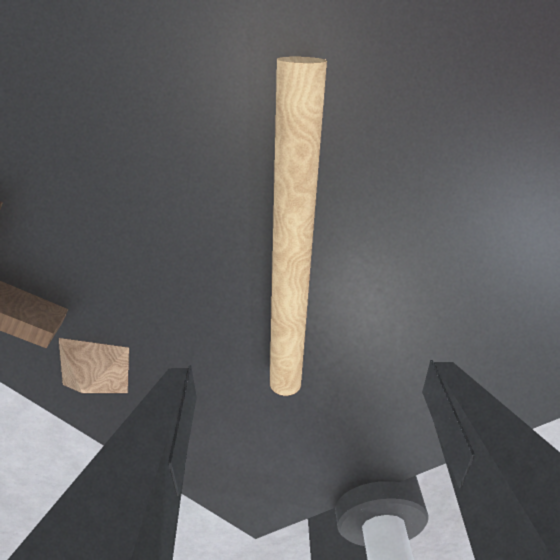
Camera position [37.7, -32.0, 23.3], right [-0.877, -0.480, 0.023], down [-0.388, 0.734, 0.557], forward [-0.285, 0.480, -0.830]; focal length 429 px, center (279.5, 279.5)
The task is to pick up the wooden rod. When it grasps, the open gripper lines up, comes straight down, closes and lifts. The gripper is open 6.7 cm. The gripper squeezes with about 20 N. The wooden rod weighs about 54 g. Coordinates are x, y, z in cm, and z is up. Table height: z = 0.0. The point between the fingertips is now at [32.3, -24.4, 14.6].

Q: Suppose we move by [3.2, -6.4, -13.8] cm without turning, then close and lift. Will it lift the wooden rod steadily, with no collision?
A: Yes

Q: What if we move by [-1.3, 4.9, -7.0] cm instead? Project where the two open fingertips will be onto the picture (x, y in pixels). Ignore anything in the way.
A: [201, 344] and [338, 341]

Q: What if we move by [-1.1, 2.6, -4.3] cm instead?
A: [210, 349] and [374, 345]
